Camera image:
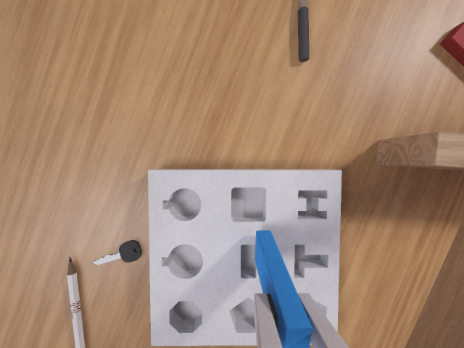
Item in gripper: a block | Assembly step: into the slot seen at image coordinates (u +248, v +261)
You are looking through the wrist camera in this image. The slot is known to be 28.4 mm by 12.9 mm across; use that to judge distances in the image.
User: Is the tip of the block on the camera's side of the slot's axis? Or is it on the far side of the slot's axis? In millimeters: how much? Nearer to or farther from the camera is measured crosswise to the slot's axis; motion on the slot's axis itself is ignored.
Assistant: Camera's side, 11.9 mm
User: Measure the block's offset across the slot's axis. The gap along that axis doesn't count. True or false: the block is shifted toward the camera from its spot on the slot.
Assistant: True
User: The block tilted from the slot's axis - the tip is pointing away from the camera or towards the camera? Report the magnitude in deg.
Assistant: Towards, 13°
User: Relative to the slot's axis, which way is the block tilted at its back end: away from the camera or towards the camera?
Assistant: Away
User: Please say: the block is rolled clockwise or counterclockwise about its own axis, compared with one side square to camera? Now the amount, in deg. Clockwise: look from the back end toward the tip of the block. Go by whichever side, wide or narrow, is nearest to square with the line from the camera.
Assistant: Clockwise, 18°
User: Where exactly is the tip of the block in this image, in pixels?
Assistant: (262, 245)
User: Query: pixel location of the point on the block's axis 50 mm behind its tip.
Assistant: (277, 293)
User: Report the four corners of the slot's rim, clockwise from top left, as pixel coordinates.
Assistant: (240, 244), (256, 244), (256, 278), (240, 278)
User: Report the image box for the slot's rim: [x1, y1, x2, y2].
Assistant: [240, 244, 256, 278]
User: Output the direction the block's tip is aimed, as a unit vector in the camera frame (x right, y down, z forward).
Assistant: [-0.05, -0.27, 0.96]
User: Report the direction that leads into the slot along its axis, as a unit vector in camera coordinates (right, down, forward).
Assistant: [-0.01, -0.05, 1.00]
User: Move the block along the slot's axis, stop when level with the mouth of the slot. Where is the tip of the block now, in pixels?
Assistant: (261, 243)
